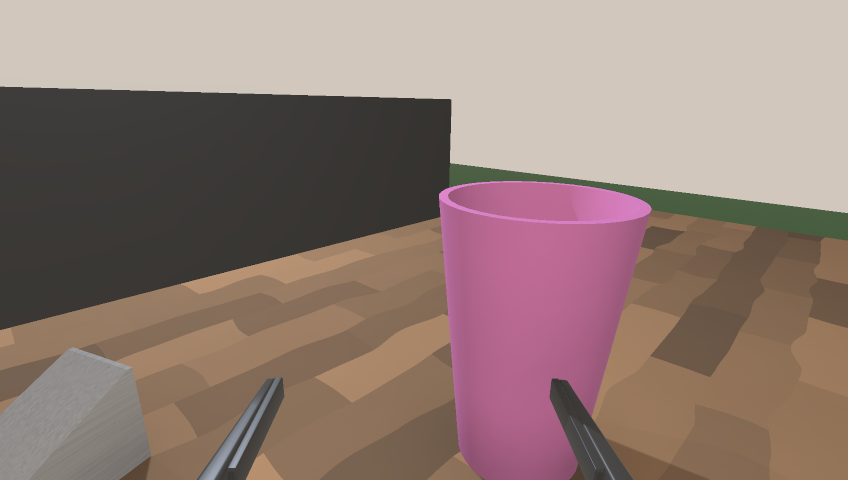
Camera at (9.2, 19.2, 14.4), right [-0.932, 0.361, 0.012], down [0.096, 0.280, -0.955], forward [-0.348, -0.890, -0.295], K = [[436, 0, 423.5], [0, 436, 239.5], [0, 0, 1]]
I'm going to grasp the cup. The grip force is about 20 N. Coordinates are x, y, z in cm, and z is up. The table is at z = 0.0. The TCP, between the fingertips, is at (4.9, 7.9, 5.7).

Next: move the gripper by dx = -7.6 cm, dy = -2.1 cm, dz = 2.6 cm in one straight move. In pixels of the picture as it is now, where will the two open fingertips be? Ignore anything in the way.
(468, 262) and (677, 264)

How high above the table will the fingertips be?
8.3 cm

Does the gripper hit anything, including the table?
Yes.

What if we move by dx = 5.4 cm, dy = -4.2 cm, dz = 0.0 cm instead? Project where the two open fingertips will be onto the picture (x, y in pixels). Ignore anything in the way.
(119, 351) and (356, 353)

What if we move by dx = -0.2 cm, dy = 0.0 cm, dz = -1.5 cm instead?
(293, 422) and (550, 423)

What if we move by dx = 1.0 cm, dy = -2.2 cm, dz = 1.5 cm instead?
(244, 319) and (491, 321)

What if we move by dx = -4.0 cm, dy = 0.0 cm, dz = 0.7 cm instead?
(401, 345) and (646, 346)

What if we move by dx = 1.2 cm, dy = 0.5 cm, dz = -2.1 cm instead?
(251, 459) and (522, 460)

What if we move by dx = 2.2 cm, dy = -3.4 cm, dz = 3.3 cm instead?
(203, 264) and (448, 266)
